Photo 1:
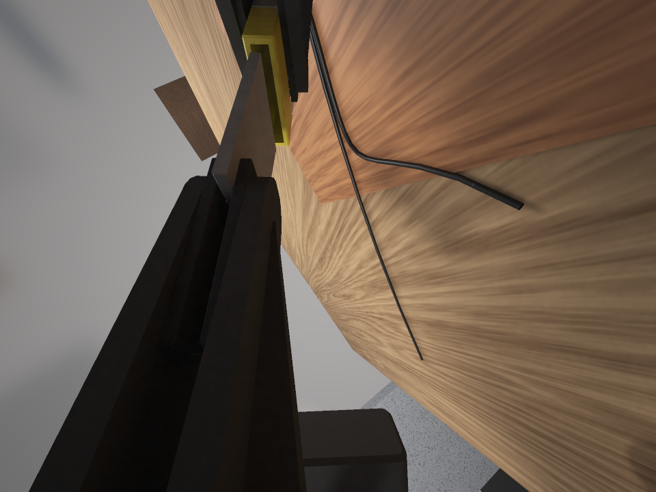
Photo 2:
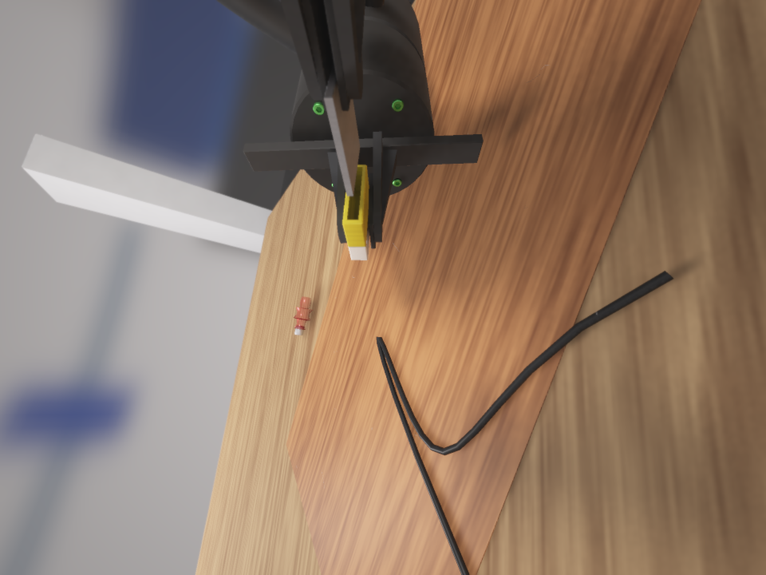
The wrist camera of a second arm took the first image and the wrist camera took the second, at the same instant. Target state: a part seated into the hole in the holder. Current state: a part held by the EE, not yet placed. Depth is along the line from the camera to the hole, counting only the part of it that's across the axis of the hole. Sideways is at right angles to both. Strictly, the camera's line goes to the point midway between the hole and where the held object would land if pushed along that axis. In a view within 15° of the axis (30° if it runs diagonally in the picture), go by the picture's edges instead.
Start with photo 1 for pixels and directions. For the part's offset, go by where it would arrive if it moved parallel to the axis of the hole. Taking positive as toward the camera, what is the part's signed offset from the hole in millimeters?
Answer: +3 mm
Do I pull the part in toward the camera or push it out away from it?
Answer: Push it out away from the camera, 3 mm.
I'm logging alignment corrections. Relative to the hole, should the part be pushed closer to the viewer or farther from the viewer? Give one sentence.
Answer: It should be pushed farther from the viewer.
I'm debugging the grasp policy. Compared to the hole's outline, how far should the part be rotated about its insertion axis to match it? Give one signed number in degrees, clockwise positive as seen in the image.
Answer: -2°
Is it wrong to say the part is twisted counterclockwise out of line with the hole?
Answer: Yes
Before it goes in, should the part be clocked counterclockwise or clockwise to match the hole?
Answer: counterclockwise
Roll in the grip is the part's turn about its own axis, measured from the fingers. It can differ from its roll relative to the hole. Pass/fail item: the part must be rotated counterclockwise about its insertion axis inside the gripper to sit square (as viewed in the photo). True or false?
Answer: True
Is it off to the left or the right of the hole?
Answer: left
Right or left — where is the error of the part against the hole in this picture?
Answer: Left
